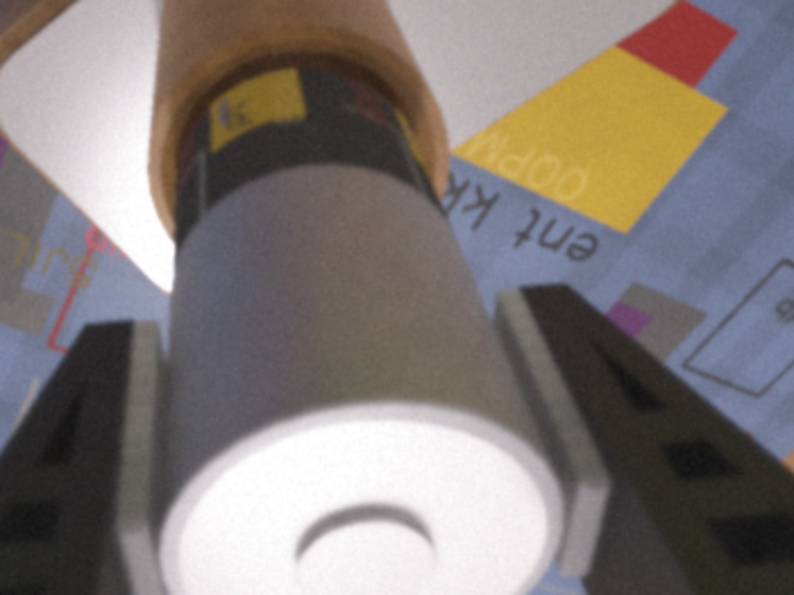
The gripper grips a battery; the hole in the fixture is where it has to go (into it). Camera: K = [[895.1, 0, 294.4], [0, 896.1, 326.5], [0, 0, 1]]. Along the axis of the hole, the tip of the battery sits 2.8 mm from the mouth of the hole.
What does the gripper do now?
It's lined up and straight, so push it straight in.
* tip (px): [299, 186]
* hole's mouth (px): [299, 176]
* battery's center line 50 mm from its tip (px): [346, 456]
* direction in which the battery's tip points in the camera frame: [-0.08, -0.61, 0.79]
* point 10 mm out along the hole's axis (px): [306, 213]
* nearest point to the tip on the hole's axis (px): [301, 186]
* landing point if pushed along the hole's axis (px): [297, 176]
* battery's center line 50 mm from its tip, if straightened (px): [347, 455]
